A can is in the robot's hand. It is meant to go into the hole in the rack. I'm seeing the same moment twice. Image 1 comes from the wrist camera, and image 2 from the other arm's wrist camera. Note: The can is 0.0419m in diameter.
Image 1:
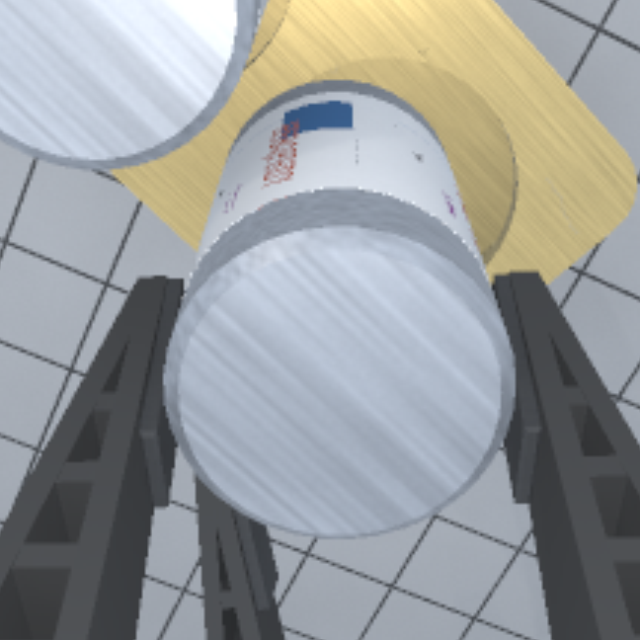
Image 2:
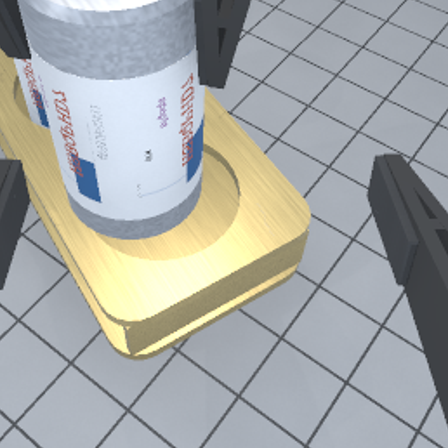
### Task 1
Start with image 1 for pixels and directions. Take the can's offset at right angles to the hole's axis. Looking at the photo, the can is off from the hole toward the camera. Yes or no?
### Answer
Yes
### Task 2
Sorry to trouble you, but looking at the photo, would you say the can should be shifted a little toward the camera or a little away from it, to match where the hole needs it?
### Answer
away
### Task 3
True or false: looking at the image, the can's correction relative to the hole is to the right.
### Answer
True
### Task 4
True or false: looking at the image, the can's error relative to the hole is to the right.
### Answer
False
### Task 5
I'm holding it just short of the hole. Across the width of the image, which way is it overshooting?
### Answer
To the left.
